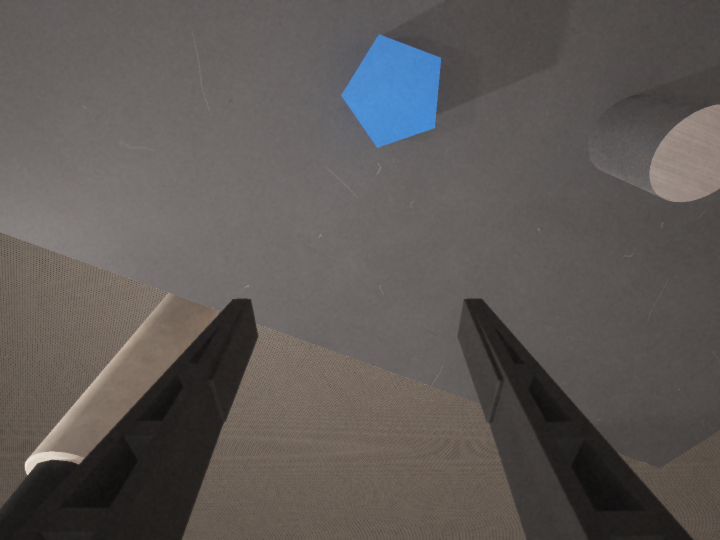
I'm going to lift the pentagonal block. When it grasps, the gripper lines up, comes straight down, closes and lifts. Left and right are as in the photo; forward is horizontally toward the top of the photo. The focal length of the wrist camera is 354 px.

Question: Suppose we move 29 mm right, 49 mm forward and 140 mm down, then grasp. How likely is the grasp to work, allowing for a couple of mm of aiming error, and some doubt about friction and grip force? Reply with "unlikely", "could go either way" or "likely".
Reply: unlikely

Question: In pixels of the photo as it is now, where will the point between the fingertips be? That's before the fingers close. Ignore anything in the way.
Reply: (412, 93)

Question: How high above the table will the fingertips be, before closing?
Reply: 8 mm

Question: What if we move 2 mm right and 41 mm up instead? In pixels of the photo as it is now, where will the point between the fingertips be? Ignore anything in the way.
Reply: (364, 454)

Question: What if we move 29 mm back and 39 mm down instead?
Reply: (359, 315)
